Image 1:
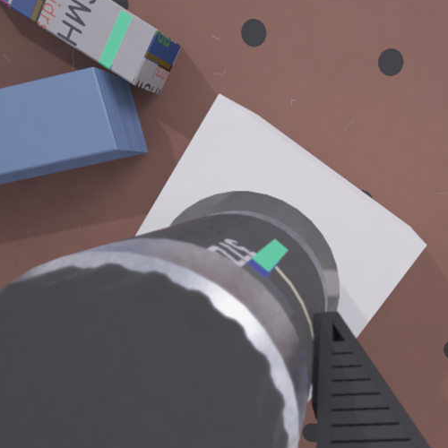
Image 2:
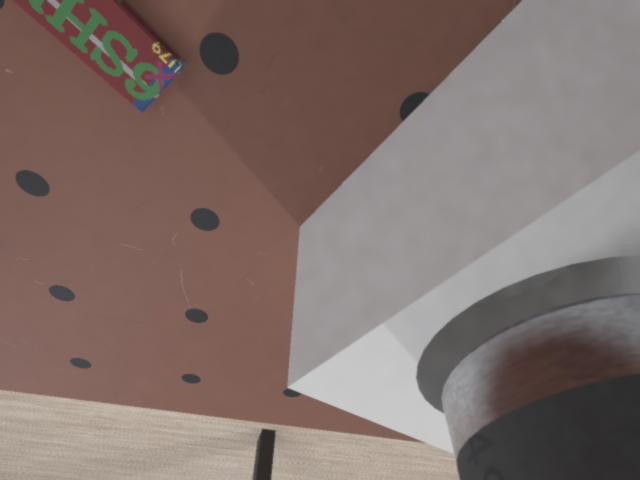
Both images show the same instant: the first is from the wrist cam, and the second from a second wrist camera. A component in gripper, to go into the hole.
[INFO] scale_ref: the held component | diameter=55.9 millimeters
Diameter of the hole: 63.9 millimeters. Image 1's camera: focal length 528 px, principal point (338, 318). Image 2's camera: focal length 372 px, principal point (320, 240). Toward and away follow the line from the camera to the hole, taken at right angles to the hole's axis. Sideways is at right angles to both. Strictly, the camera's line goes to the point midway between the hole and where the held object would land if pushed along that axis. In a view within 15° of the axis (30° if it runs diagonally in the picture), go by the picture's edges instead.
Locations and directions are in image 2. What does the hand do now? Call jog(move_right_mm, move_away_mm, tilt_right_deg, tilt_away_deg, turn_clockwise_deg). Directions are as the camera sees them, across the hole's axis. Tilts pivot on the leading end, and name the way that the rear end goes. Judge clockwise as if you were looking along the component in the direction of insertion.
jog(-1.0, 1.6, 1, 0, 0)
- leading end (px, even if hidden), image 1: (243, 296)
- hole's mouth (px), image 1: (245, 288)
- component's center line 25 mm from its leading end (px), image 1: (225, 315)
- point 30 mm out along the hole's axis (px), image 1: (222, 310)
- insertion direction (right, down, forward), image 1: [0.04, -0.27, 0.96]
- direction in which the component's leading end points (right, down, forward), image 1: [0.03, -0.26, 0.96]
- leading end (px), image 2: (579, 377)
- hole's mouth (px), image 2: (565, 363)
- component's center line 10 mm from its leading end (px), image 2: (607, 427)
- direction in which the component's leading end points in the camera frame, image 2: [0.02, -0.65, 0.76]
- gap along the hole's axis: 4.3 mm
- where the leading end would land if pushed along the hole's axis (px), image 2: (568, 358)
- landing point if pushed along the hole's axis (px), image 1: (246, 293)
